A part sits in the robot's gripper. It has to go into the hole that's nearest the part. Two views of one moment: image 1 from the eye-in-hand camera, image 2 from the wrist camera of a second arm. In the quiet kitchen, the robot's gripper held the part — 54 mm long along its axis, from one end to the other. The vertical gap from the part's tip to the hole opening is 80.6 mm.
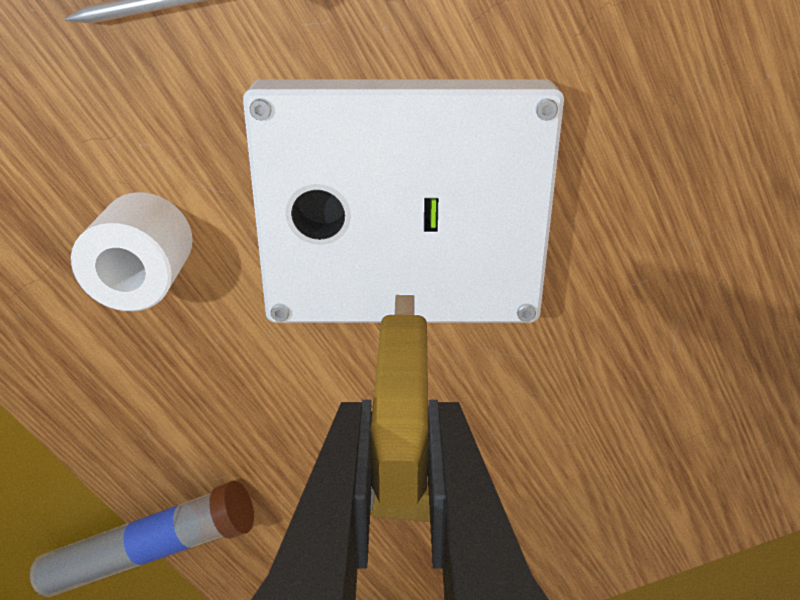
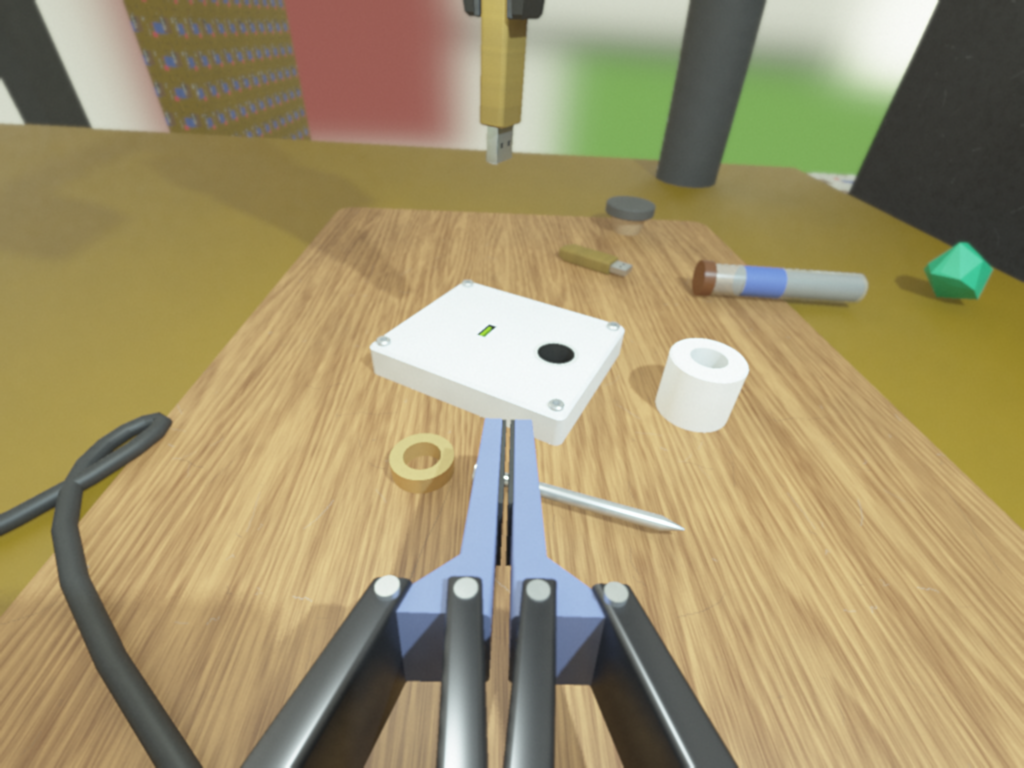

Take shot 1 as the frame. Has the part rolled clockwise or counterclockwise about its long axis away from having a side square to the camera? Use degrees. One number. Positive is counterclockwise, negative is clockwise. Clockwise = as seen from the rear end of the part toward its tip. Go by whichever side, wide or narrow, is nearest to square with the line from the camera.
2

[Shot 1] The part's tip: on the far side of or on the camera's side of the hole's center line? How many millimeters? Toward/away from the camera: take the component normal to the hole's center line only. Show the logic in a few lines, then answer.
Shot 1: tip at [405, 317], hole at [431, 215]
Shot 2: tip at [499, 160], hole at [486, 330]
Let g be the gap along the axis, d the offset away from shot 1's camera, and s the offset to the right in shot 1
s ≈ -8.6 mm
In shot 1 it looks 22.4 mm out along the axis: 0.38 g + 0.92 d + 0.04 s = 22.4
In shot 2 it looks 62.6 mm out along the axis: 0.85 g + 0.47 d + 0.23 s = 62.6
Solving: g = 80.7 mm, d = -8.6 mm
Answer: 8.6 mm to the camera's side

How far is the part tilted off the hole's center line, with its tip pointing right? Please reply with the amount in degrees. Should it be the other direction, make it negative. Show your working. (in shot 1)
Tip at [405, 317]
50 mm back along its center line: [399, 468]
If it were straight, that would be at [406, 471]
The difference has a component of 7.4 px left
At about 6.02 px/mm, that's 7.4 / 6.02 = 1.2 mm
Its rear end leans asin(1.2 / 50) = 1° that way, so its tip points right
Answer: 1

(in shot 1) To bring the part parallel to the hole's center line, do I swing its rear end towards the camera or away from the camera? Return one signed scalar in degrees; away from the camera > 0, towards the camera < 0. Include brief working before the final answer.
If it were straight, the part would be seen about 31° from end-on
It's seen about 30° from end-on
Its rear end leans 31 - 30 = 1° towards the camera, so its tip points away from the camera
Answer: 1
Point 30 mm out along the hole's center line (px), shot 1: [434, 254]
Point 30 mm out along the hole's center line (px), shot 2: [487, 273]
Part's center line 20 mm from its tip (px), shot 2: [501, 97]
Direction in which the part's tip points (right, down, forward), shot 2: [-0.07, 0.78, 0.62]
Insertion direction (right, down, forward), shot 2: [-0.06, 0.79, 0.61]
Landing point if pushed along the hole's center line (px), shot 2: [494, 343]
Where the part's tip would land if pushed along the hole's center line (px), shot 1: [403, 191]

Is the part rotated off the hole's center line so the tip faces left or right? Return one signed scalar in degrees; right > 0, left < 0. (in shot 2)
-1

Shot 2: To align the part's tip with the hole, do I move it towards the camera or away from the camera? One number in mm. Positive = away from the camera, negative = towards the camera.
11.8

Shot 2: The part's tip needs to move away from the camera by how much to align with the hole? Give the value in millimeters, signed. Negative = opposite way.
11.8
